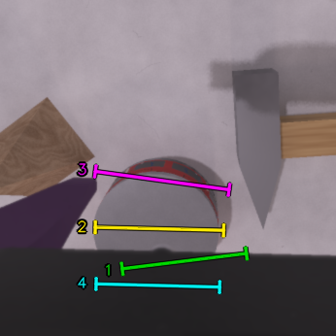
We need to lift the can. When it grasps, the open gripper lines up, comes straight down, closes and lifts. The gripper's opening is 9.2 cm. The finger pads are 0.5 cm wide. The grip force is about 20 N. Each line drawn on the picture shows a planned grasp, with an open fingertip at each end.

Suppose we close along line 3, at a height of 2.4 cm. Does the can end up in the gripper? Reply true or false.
false
